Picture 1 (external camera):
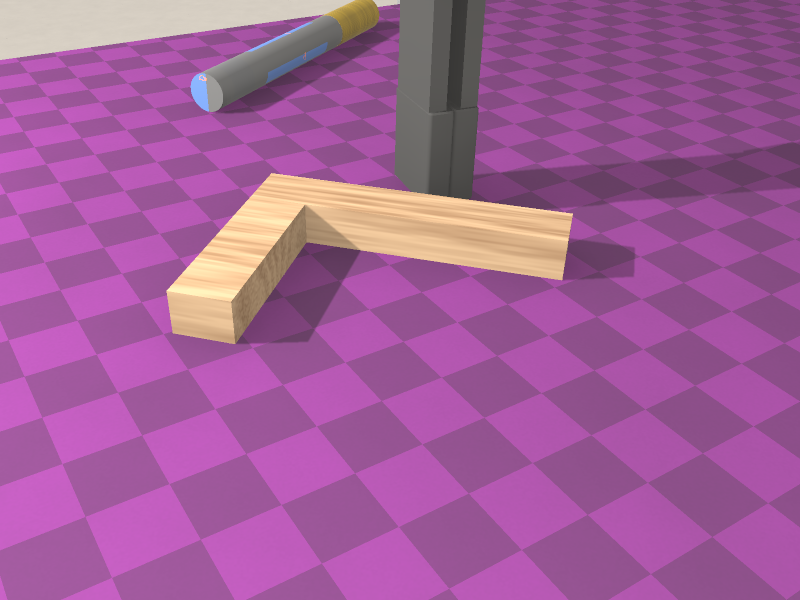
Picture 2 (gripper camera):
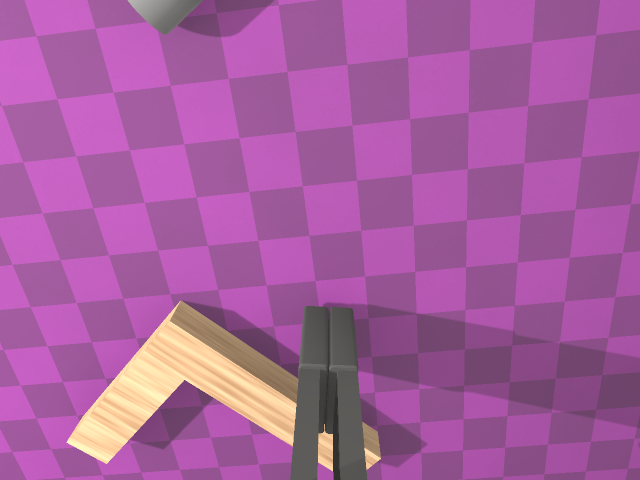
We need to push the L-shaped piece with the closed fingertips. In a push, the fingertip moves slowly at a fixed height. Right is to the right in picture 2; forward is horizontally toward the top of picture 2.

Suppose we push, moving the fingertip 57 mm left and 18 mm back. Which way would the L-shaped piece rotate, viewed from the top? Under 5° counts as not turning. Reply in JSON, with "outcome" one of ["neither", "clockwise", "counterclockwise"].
{"outcome": "counterclockwise"}
